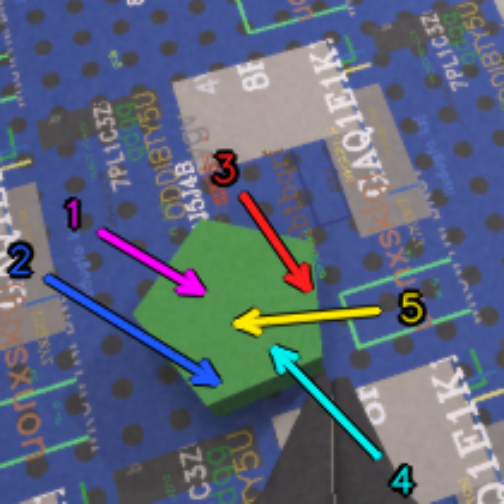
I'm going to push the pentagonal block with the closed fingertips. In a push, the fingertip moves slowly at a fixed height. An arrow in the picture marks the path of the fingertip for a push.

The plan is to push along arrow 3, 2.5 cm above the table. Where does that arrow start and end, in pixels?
From [243, 195] to [307, 287]

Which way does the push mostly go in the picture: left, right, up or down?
down

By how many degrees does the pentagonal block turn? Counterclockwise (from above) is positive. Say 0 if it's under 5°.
-33
